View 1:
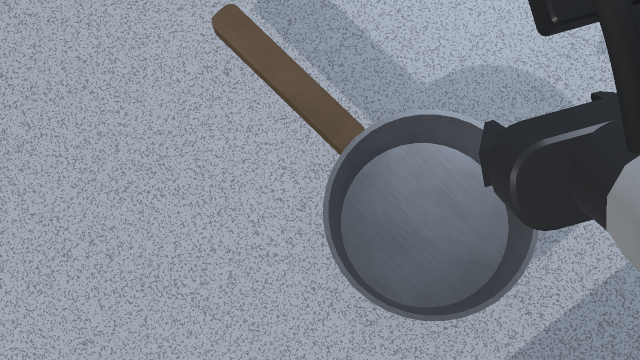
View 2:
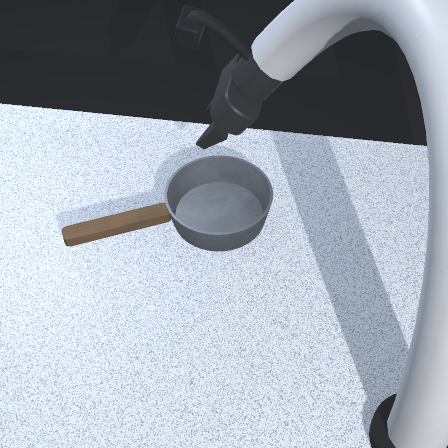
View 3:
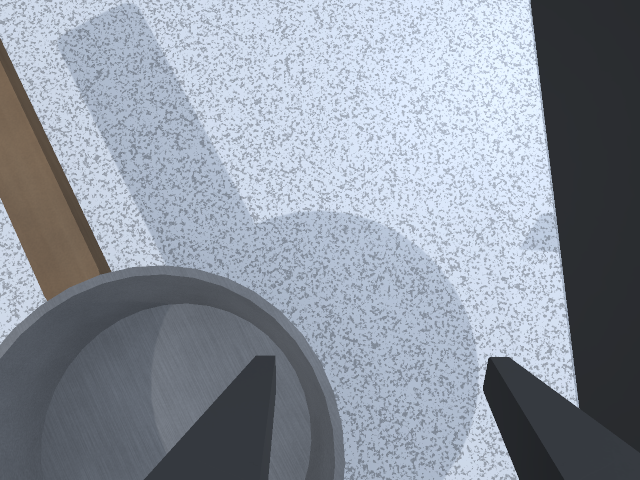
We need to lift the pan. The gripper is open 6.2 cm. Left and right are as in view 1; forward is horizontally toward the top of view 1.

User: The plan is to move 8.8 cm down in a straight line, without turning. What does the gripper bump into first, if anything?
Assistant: The pan
